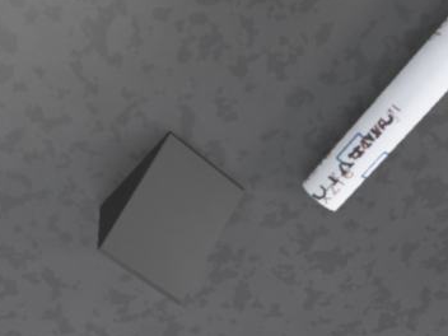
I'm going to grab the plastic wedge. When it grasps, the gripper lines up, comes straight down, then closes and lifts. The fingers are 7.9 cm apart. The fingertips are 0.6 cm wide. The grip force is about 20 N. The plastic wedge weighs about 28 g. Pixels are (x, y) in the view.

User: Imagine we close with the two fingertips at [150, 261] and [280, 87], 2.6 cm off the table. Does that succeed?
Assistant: No.
